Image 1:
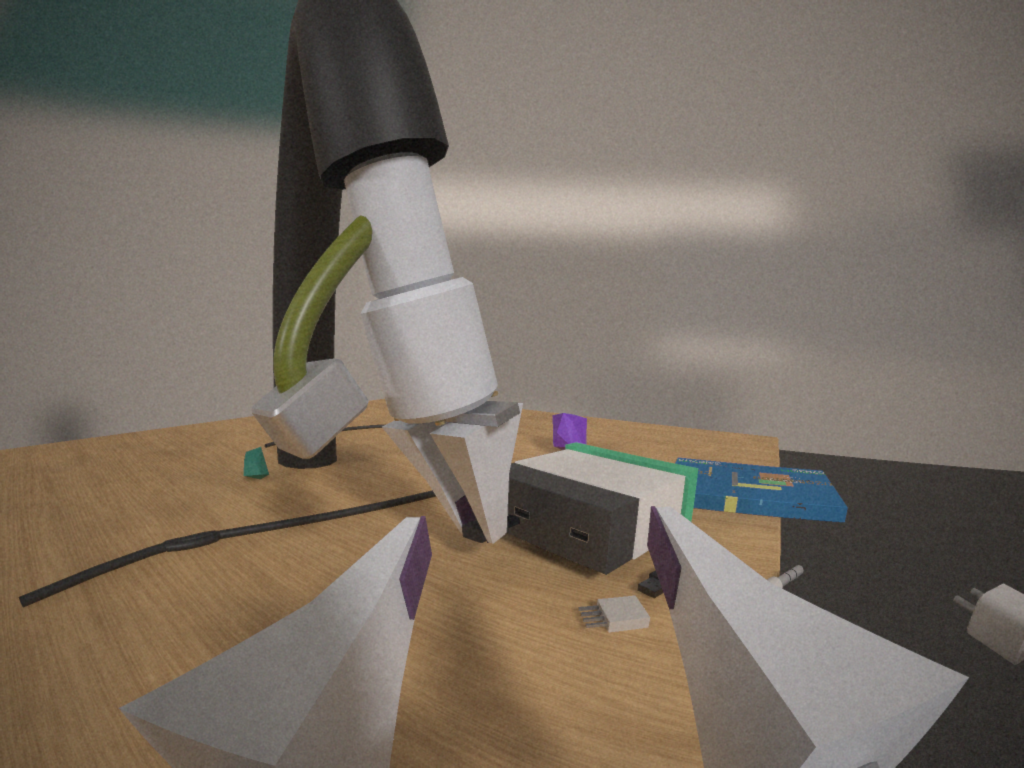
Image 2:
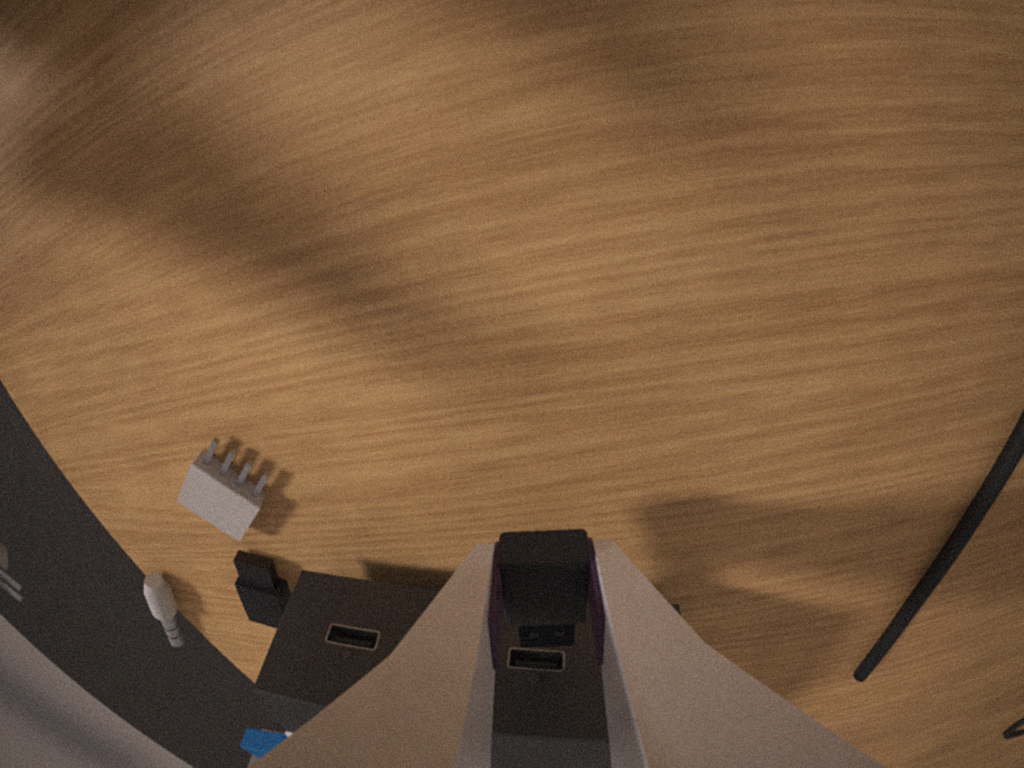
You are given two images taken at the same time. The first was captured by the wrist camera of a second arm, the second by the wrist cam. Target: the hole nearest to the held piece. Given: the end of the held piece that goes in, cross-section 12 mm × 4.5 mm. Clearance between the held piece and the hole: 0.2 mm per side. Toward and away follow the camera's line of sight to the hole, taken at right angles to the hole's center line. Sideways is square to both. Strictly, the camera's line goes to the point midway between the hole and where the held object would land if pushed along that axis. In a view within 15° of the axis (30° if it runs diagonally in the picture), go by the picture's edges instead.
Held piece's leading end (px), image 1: (512, 518)
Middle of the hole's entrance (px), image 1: (521, 513)
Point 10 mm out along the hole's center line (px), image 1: (510, 517)
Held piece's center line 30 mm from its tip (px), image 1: (476, 532)
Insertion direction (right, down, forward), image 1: [0.72, -0.05, 0.69]
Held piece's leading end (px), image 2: (547, 638)
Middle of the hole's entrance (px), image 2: (536, 659)
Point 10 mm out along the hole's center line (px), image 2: (538, 638)
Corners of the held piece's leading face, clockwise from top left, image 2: (520, 631), (573, 629), (574, 646), (520, 648)
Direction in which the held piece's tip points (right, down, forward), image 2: [0.06, 0.83, 0.55]
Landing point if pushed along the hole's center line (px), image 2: (545, 651)
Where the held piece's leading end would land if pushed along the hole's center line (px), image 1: (519, 516)
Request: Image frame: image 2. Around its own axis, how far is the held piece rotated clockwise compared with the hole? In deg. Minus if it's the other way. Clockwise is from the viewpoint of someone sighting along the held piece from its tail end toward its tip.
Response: -5
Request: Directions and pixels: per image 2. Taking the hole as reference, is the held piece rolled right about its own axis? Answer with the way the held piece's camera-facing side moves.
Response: Yes
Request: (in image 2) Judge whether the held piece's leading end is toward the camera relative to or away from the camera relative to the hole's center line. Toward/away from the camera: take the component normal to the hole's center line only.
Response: Away
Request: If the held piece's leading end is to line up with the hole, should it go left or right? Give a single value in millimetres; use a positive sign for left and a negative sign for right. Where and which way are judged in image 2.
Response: 2
